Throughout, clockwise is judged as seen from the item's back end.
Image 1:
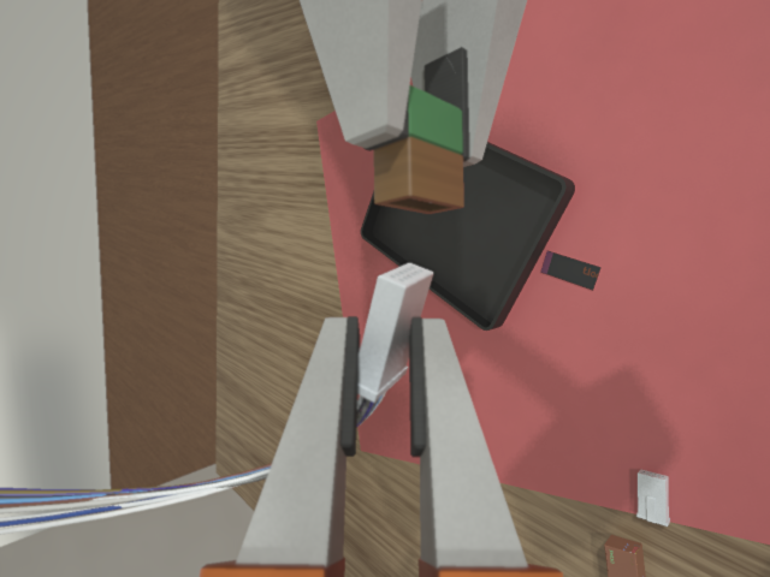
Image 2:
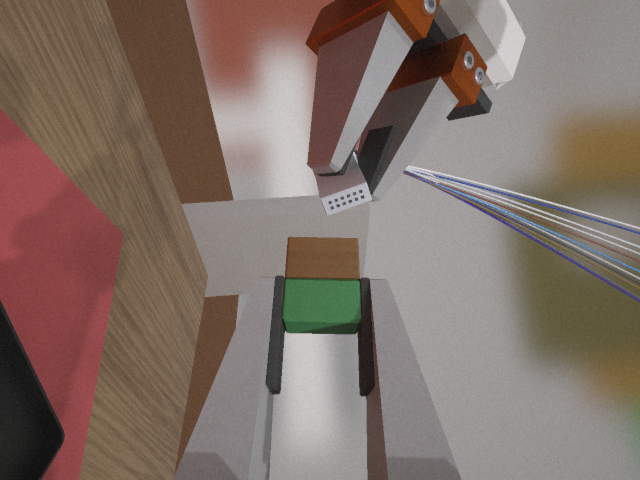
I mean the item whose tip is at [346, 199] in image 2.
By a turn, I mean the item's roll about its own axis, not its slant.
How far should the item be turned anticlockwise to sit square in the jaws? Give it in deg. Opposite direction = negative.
-28
